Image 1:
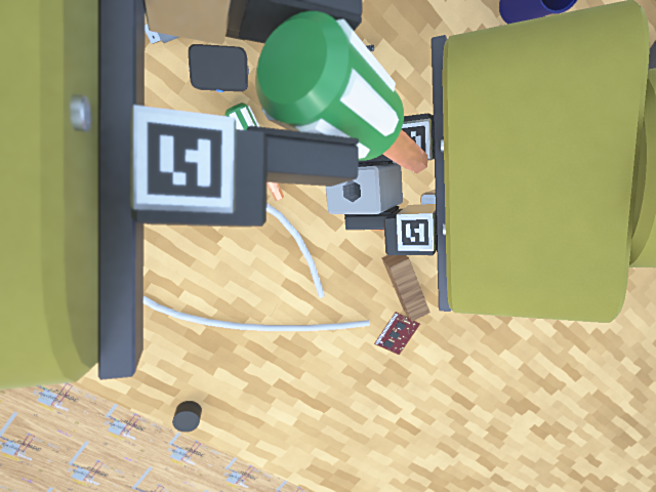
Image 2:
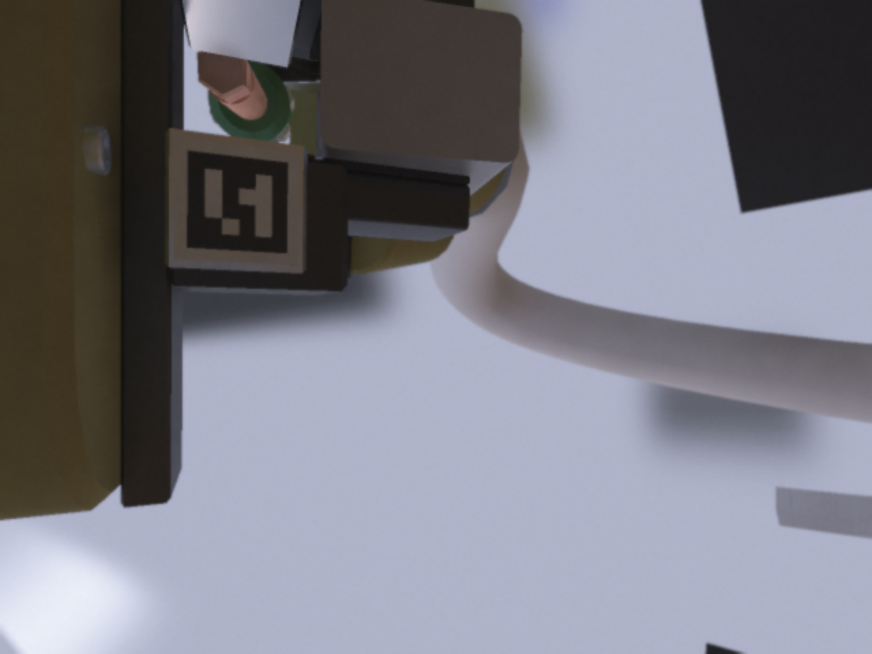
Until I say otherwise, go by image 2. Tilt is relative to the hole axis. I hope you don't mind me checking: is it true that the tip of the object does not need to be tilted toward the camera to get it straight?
Yes
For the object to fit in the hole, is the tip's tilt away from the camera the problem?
No
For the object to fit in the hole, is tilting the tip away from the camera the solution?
Yes
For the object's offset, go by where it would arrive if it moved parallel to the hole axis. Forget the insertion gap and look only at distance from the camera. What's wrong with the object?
Too far from the camera.
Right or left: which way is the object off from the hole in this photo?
It's off to the left.
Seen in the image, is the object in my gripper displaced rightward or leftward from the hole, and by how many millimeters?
Leftward, 31.1 mm
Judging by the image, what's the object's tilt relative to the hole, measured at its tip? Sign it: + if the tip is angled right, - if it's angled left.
2°
